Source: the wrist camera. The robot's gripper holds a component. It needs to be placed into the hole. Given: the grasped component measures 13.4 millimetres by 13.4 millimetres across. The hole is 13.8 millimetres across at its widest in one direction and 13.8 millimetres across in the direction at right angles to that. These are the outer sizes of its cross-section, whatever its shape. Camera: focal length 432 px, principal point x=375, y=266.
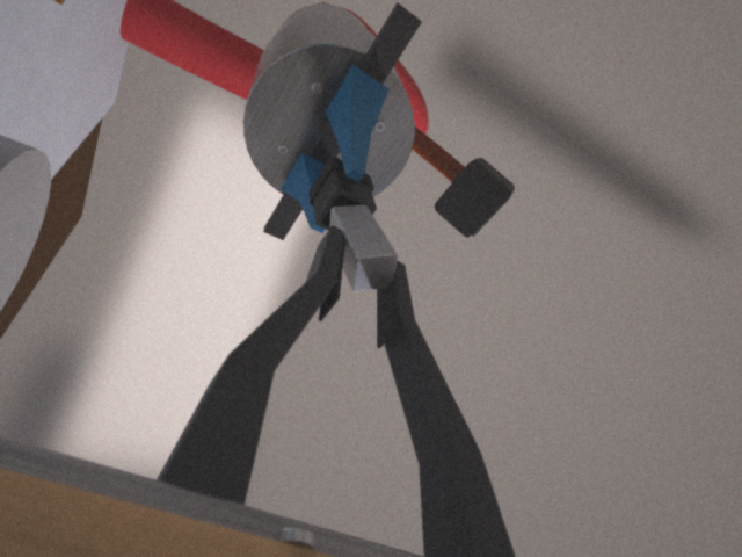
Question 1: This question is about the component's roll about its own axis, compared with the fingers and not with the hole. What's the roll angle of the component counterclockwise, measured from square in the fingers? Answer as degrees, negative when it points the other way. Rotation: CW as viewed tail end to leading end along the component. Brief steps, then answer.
Across its leading end, its midline runs from x=331, y=222 to x=364, y=220
Square in the fingers, that would run from x=333, y=215 to x=361, y=227
So it's rolled about 28° counterclockwise
So: 28
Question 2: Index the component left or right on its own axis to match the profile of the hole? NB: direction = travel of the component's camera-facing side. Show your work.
Across its leading end, its midline runs from x=331, y=222 to x=364, y=220
Matched to the hole, that would run from x=333, y=216 to x=361, y=227
So it's rolled about 26° left
So: right
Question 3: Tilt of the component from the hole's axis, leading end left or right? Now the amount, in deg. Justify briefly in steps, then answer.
Leading end at x=347, y=221
30 mm back along its center line: x=373, y=271
If it were straight, that would be at x=358, y=272
The difference has a component of 15.6 px right
At about 3.26 px/mm, that's 15.6 / 3.26 = 4.8 mm
Its tail end leans asin(4.8 / 30) = 9° that way, so its leading end points left
So: left, 9°
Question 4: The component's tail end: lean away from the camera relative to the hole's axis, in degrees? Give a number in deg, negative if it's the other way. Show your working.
Leading end at x=347, y=221
30 mm back along its center line: x=373, y=271
If it were straight, that would be at x=358, y=272
The difference has a component of 3.1 px away from the camera
At about 2.57 px/mm, that's 3.1 / 2.57 = 1.2 mm
Its tail end leans asin(1.2 / 30) = 2° that way, so its leading end points toward the camera
So: 2
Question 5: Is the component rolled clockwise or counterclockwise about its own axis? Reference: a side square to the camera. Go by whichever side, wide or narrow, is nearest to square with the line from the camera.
clockwise
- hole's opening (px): x=346, y=216
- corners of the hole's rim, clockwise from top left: x=339, y=193, x=372, y=209, x=352, y=237, x=320, y=223
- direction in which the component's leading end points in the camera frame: [-0.32, -0.58, 0.75]
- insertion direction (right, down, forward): [-0.16, -0.59, 0.79]
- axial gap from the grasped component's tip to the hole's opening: 3.9 mm
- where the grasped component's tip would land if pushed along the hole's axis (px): x=346, y=216
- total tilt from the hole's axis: 9°
